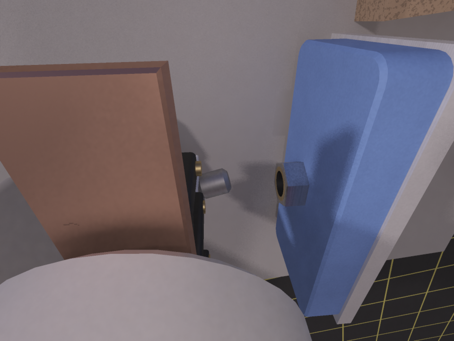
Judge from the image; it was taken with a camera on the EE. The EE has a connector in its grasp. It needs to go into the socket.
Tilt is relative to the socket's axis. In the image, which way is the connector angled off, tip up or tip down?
Tip up

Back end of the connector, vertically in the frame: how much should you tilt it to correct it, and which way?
12°, up

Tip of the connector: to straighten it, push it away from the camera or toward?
Away

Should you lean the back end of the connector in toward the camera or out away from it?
toward

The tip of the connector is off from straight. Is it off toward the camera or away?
toward

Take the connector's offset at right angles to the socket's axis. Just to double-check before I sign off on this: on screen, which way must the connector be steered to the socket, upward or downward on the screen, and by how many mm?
Downward, 3.2 mm

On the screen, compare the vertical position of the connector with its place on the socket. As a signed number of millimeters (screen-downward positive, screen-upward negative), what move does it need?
+3.2 mm
